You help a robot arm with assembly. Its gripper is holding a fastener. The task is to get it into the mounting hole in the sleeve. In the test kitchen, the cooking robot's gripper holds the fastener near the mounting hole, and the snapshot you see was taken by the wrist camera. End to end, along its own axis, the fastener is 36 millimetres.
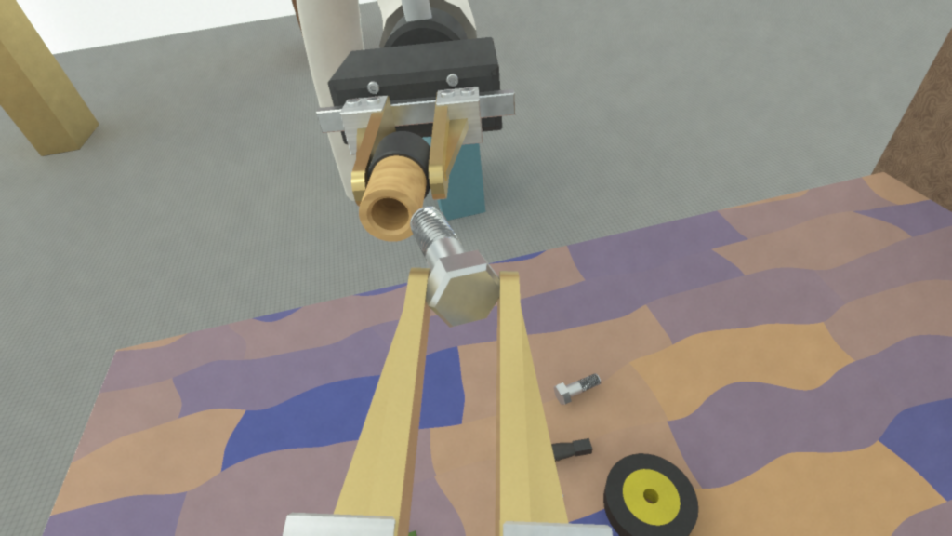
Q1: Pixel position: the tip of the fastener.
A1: [426, 221]

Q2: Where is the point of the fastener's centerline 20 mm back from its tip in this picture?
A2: [448, 260]

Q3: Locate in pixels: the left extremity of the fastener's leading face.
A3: [410, 220]

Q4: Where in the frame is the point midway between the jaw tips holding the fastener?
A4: [465, 275]

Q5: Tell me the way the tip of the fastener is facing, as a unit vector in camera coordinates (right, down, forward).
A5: [-0.34, -0.55, 0.77]

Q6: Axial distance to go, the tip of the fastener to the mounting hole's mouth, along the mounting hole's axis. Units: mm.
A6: 5 mm

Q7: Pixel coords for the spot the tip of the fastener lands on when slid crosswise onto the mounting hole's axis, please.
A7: [387, 225]

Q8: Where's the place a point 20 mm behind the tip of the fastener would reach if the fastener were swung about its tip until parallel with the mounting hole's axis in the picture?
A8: [420, 265]

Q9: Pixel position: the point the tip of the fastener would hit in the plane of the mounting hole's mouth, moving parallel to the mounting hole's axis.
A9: [428, 212]

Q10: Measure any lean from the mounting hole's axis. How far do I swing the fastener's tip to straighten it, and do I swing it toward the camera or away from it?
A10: 7°, toward the camera

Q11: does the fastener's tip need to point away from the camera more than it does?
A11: no

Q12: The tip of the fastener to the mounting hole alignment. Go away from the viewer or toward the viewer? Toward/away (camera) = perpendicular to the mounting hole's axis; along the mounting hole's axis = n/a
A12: Away

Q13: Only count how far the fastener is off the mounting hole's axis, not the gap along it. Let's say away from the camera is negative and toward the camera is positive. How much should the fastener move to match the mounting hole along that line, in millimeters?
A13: -4 mm

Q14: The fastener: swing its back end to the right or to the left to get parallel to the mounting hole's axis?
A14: Left

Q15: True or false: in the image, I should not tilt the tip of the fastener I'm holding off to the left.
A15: True
